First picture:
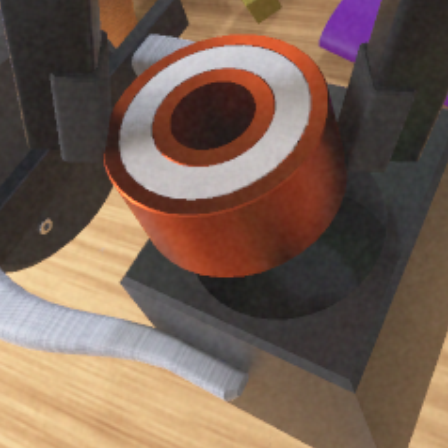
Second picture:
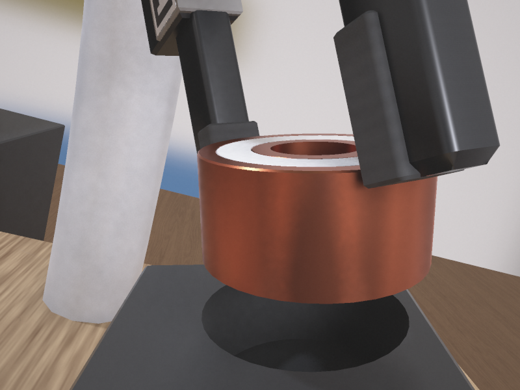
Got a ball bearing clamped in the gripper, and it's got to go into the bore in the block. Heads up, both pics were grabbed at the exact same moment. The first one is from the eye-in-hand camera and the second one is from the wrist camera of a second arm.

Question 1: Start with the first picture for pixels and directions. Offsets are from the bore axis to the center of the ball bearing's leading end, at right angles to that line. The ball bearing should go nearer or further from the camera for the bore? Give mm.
Nearer, 2.9 mm.

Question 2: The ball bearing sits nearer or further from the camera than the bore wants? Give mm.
Further, 2.9 mm.
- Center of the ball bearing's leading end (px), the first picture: [241, 178]
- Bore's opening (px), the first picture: [284, 221]
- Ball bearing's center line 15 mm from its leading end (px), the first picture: [219, 130]
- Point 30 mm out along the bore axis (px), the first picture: [248, 131]
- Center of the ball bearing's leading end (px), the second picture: [313, 251]
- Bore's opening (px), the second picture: [303, 309]
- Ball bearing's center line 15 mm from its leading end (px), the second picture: [314, 173]
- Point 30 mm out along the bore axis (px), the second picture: [303, 167]
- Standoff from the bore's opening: 14.9 mm
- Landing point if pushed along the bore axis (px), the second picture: [313, 322]
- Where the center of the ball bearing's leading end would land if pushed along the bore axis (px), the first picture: [259, 219]

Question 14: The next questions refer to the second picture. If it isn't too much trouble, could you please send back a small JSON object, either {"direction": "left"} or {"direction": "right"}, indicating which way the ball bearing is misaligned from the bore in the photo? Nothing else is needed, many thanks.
{"direction": "right"}

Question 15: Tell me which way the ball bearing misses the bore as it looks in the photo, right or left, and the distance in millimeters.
Right, 2.0 millimeters
